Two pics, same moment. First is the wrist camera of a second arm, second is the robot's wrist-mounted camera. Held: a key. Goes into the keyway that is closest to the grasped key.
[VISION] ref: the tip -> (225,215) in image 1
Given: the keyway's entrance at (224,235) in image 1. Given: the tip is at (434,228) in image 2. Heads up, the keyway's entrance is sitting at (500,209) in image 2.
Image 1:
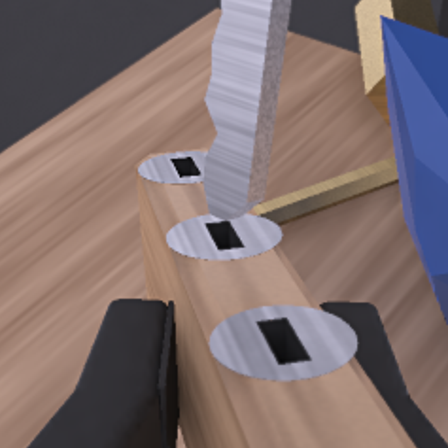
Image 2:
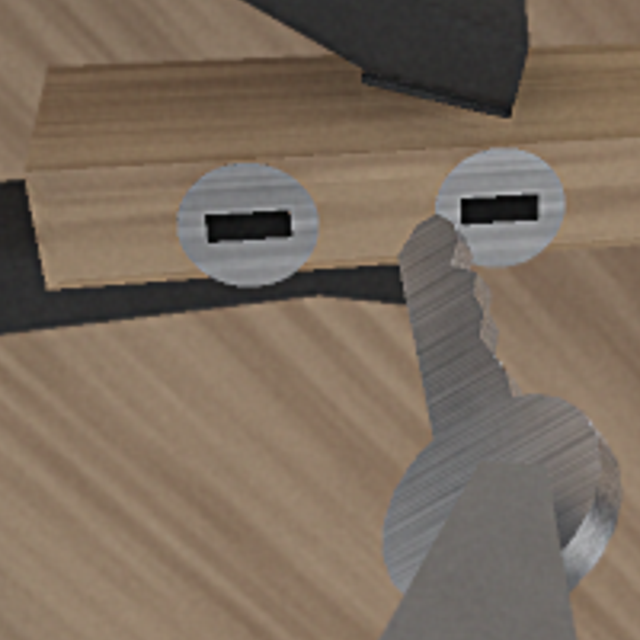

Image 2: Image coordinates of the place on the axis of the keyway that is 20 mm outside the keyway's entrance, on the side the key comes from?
(536,301)
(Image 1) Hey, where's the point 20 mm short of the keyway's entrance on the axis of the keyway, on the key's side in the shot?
(217,67)
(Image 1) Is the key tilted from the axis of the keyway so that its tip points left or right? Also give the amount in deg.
Left, 8 deg
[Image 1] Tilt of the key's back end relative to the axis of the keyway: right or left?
Right
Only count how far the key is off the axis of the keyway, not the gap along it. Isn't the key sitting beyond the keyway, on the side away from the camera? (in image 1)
No
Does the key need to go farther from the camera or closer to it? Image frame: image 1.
Farther from the camera, by 7.9 mm.
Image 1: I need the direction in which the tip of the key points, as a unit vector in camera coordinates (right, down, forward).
[-0.09, 0.88, 0.46]
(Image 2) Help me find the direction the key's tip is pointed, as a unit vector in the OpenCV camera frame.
[-0.24, -0.65, 0.72]
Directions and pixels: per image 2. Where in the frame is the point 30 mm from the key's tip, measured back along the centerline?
(481,427)
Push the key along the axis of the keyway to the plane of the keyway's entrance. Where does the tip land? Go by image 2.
(427,202)
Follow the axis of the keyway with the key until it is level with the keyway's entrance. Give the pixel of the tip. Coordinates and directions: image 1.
(227,263)
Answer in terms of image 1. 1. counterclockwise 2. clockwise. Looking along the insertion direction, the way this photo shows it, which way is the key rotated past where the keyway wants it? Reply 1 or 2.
1
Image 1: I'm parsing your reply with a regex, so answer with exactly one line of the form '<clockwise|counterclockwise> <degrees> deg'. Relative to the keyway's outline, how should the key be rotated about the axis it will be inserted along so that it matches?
clockwise 32 deg
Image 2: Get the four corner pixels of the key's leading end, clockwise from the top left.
(417,224), (437,213), (451,231), (431,242)
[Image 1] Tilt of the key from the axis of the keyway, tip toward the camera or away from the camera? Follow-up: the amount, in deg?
Toward, 1 deg
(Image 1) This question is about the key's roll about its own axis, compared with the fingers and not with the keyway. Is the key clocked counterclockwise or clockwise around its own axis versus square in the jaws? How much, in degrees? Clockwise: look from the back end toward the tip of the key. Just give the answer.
Counterclockwise, 32 deg
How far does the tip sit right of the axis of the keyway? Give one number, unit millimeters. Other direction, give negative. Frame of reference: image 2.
-7.1
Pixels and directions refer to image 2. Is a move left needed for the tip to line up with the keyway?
No
